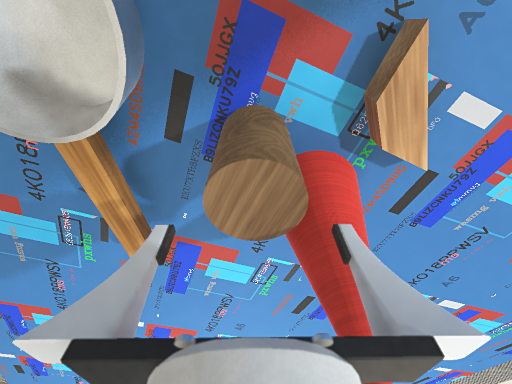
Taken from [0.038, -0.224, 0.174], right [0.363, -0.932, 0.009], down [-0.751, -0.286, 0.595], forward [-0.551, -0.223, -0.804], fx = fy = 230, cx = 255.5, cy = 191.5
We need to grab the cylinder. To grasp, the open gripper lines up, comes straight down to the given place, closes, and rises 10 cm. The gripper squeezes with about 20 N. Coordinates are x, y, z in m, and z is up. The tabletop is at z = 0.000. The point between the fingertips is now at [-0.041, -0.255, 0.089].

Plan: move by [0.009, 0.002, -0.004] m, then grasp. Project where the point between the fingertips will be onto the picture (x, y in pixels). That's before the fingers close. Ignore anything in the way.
[255, 208]

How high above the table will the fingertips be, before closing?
0.085 m

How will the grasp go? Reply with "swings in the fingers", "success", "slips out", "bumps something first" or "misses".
misses

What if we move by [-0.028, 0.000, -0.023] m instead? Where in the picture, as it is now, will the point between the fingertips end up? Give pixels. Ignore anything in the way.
[238, 229]

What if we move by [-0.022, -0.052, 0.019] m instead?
[327, 302]
